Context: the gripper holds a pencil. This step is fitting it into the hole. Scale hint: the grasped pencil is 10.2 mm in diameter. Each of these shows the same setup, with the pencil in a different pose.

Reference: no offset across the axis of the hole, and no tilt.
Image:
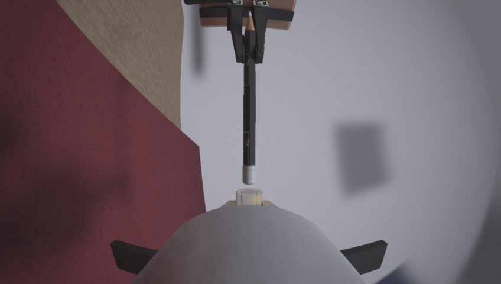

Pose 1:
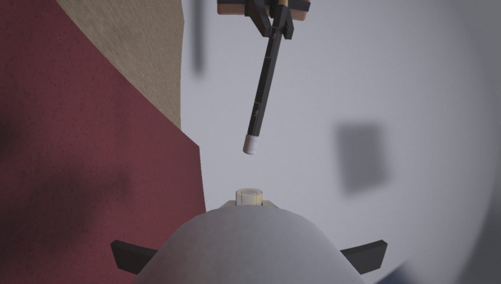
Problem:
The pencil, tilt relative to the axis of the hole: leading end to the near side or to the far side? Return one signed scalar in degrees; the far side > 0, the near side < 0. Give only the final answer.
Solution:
+9
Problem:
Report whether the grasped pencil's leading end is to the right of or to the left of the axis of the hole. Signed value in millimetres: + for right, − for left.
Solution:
-0.4
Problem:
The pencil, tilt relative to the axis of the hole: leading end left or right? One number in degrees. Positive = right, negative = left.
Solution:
-12
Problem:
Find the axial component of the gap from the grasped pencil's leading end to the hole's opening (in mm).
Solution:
30.1 mm

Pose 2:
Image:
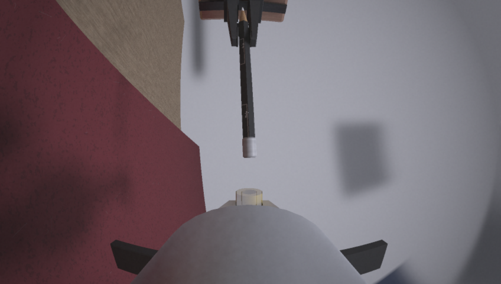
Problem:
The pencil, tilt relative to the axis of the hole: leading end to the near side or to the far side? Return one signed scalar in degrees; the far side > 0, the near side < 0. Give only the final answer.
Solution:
-8
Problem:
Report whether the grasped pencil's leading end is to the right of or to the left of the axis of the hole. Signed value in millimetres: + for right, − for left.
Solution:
+0.5
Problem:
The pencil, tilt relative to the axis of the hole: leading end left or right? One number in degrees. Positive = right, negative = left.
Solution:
+3
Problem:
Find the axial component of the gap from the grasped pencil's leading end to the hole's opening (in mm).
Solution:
27.5 mm

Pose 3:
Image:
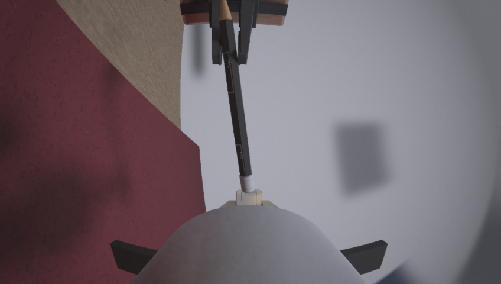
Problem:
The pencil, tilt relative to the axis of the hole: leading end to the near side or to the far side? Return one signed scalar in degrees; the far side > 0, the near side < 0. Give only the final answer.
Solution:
+16
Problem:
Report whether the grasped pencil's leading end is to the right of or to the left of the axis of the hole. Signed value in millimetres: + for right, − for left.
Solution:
-0.7
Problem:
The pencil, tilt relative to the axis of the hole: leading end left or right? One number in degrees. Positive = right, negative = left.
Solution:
+7
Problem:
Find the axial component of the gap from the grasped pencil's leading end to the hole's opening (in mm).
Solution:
1.4 mm

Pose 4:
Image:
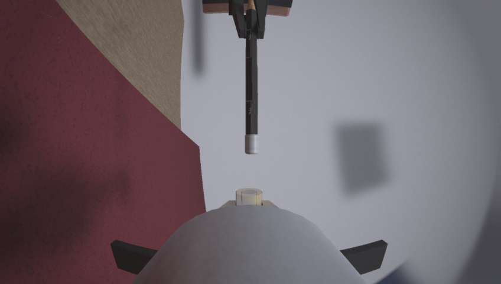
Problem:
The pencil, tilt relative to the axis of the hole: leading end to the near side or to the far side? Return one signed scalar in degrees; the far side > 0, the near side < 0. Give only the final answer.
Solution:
0
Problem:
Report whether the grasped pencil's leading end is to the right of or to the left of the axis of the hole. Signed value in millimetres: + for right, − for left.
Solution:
+1.8
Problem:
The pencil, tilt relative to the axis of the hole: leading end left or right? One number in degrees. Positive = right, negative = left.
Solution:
0
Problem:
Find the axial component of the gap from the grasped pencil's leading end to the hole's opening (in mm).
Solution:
30.0 mm

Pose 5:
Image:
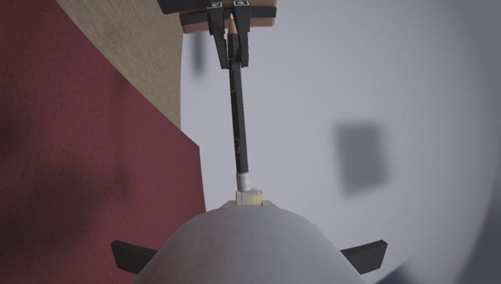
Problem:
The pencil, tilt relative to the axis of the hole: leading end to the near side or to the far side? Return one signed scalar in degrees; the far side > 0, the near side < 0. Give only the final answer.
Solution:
0
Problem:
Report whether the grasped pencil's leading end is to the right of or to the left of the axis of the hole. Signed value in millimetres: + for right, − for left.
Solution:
-3.8
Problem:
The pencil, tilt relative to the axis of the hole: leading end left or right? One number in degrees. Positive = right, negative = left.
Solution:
+5
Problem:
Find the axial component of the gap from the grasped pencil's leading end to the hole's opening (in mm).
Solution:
2.0 mm

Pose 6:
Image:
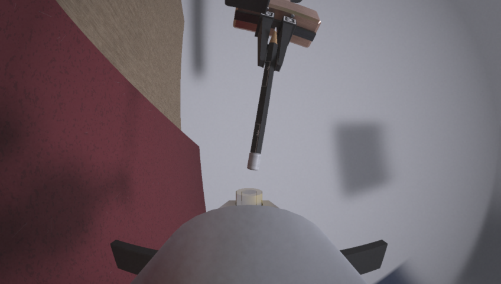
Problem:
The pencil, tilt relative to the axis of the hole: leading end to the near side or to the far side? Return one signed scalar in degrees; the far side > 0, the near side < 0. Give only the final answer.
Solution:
-6
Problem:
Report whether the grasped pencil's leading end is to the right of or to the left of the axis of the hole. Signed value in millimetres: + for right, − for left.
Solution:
+2.7
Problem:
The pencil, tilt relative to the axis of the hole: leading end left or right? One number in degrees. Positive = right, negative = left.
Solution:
-9
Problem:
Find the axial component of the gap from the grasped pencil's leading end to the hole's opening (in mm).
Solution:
14.2 mm

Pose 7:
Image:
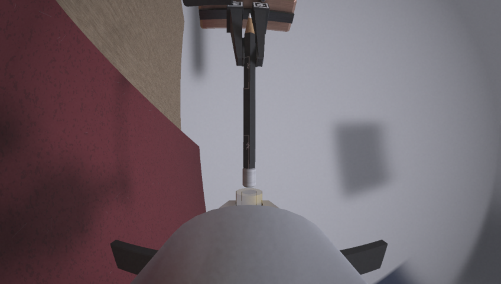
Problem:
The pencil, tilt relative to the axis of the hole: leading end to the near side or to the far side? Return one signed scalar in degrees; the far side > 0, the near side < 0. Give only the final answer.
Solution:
0
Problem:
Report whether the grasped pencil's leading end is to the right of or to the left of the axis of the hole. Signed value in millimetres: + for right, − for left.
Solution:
0.0
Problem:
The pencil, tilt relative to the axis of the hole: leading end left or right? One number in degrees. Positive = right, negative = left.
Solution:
0
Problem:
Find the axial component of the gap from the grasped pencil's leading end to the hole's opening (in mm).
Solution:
4.5 mm
